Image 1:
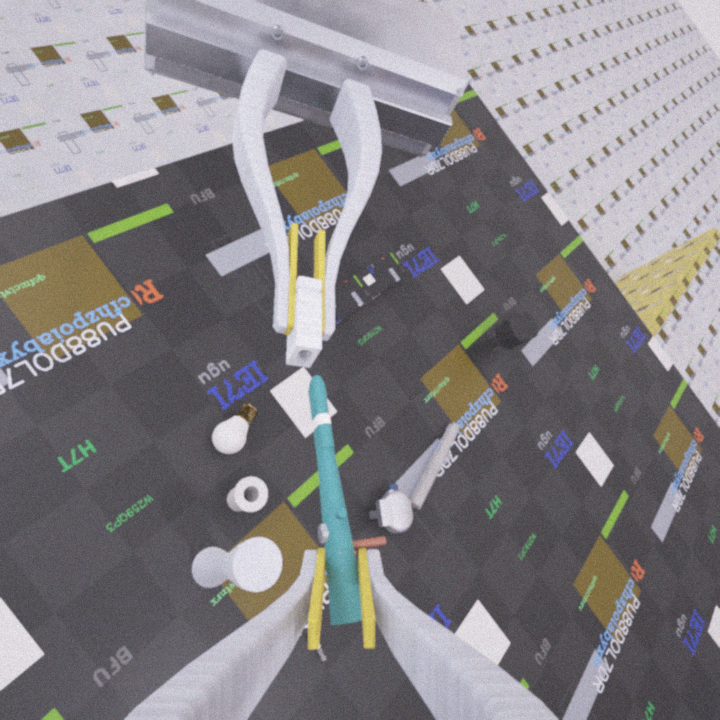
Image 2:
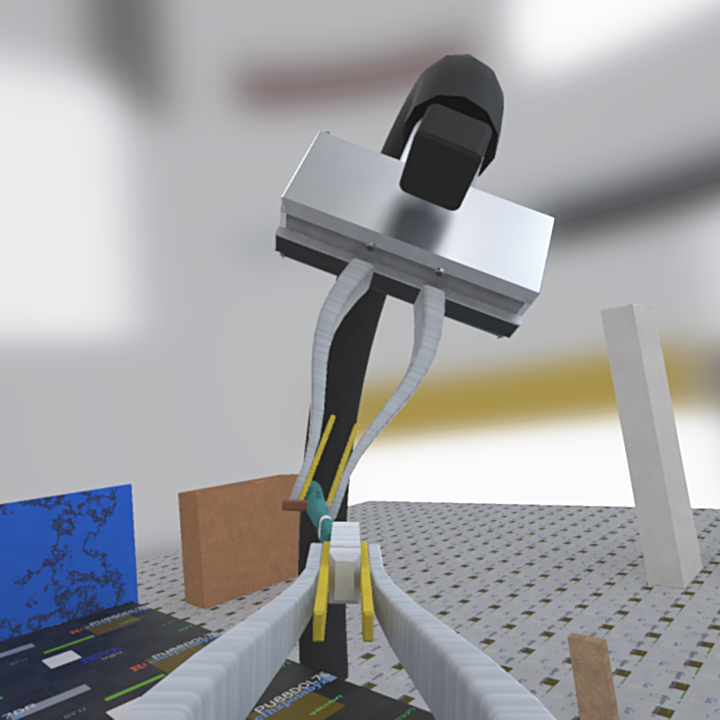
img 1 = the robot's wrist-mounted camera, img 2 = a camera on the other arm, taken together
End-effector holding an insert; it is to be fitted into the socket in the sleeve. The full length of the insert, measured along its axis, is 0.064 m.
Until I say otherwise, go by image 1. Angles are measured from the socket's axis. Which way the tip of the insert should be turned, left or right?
It should be turned to the right.
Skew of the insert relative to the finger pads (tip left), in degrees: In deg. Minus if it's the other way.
9
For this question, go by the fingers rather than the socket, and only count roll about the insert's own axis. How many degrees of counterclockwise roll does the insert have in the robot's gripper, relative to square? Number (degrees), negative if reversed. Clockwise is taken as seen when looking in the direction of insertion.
-17
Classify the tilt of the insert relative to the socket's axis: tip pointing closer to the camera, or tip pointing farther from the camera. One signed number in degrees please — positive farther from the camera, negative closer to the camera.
-4
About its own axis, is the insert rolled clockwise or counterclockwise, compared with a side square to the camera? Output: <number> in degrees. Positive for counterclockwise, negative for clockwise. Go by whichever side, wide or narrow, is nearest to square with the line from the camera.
-17
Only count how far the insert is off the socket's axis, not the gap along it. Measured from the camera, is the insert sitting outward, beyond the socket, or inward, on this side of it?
Outward
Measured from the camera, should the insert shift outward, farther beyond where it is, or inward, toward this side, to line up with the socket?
Inward
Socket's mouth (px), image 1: (303, 356)
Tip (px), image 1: (315, 379)
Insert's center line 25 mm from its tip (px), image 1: (327, 463)
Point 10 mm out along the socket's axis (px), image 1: (302, 388)
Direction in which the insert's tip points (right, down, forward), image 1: [-0.17, -0.90, 0.40]
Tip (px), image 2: (330, 542)
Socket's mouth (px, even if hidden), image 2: (345, 543)
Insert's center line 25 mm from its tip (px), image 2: (321, 520)
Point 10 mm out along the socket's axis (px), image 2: (345, 531)
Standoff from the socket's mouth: 5.8 mm
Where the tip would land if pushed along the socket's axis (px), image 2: (330, 549)
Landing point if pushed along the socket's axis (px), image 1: (315, 361)
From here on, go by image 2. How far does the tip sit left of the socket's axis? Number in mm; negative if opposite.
4.1
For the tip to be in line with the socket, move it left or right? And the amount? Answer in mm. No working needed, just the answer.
4.1 mm right
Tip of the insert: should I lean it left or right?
Left.
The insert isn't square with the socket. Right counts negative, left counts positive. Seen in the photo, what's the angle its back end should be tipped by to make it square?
-9°
